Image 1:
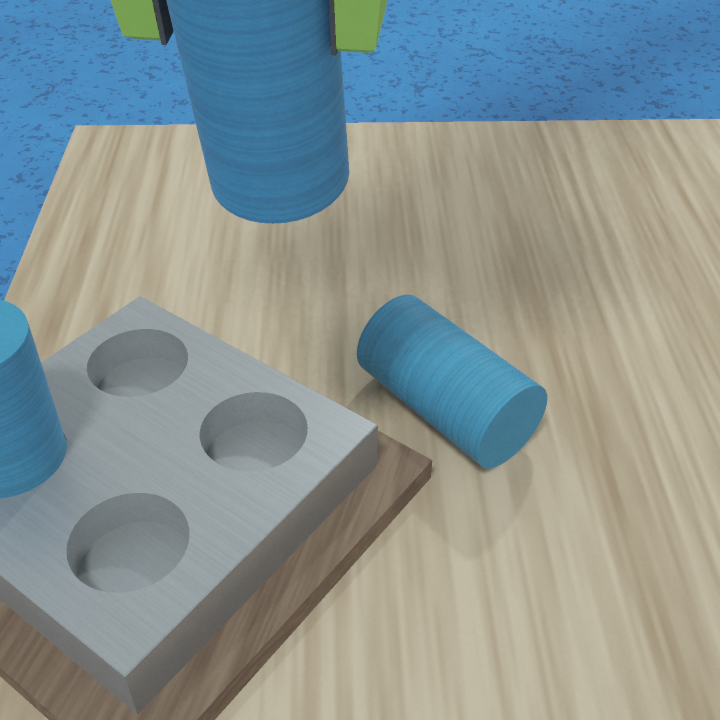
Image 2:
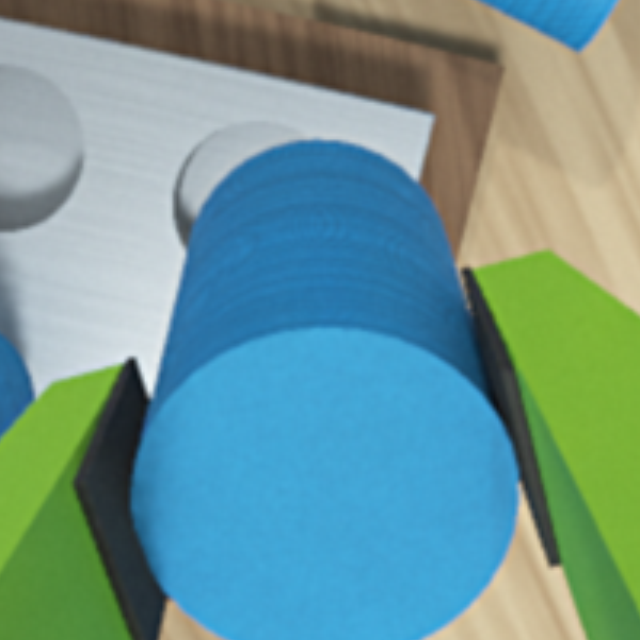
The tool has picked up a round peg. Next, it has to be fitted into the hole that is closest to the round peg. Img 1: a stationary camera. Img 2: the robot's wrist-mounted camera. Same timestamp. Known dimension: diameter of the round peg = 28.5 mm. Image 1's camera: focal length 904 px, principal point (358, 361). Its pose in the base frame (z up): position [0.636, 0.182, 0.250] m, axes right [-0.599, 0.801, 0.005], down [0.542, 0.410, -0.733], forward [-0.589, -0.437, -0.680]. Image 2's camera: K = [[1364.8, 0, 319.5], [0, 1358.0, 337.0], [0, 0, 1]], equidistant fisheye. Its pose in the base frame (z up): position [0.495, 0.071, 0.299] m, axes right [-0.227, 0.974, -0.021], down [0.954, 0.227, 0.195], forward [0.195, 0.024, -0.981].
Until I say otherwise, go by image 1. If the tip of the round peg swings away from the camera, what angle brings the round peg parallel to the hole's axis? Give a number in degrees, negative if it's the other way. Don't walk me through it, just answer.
-11
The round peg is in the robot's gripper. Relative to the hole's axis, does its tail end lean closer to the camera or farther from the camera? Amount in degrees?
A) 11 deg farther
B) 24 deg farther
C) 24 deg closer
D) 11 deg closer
D
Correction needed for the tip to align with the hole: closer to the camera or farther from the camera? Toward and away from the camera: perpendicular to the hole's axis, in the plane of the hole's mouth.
Farther
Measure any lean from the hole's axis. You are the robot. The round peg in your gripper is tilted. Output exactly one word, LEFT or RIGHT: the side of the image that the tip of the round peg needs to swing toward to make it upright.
LEFT
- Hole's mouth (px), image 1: (253, 430)
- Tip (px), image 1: (279, 173)
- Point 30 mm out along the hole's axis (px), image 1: (244, 346)
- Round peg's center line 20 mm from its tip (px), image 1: (267, 92)
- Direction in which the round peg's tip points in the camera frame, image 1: [0.04, 0.59, 0.81]
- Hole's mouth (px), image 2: (257, 206)
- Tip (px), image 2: (318, 265)
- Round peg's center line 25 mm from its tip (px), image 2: (321, 357)
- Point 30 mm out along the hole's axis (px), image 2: (243, 226)
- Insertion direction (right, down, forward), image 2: [0.02, -0.19, 0.98]
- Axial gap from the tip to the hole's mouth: 80.6 mm
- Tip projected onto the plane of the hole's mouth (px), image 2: (329, 197)
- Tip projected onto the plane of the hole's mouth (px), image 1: (296, 439)
